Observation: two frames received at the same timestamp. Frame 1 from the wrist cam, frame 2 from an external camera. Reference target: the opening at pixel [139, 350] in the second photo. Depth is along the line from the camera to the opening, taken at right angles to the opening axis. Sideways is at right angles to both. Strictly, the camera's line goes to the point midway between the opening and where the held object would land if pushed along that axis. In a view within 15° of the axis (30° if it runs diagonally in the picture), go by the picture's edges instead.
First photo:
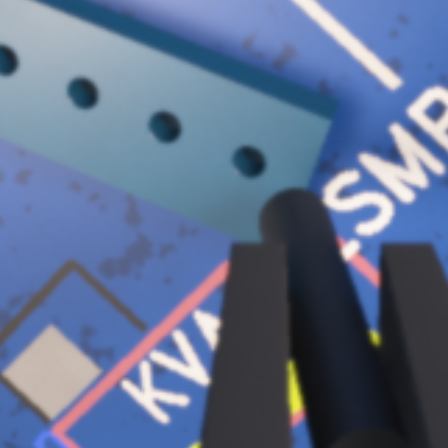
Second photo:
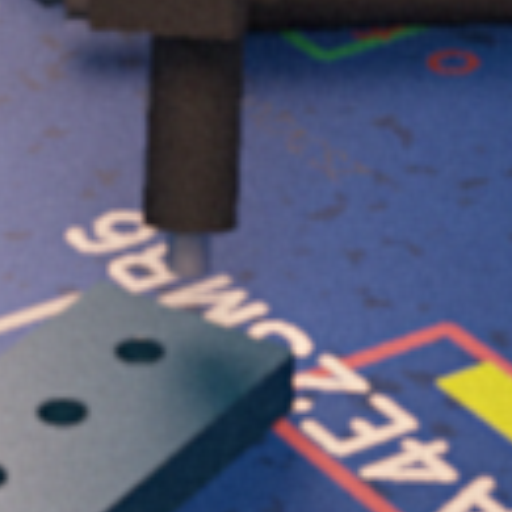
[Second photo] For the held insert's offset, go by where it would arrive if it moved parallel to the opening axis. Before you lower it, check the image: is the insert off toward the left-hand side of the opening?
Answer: No
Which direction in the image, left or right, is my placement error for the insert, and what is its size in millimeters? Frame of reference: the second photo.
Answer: Right, 5 mm
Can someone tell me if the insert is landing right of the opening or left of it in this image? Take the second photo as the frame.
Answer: It's landing right of it.
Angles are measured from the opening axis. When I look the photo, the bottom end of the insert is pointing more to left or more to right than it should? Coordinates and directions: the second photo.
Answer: left
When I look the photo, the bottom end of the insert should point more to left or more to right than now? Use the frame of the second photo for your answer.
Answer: right
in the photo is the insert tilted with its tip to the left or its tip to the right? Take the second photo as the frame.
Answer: left
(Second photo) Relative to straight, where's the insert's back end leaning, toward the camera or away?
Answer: It's leaning away from the camera.
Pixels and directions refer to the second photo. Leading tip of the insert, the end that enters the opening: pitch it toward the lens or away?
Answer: Away
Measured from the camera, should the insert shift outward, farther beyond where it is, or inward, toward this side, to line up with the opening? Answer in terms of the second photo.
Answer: Inward
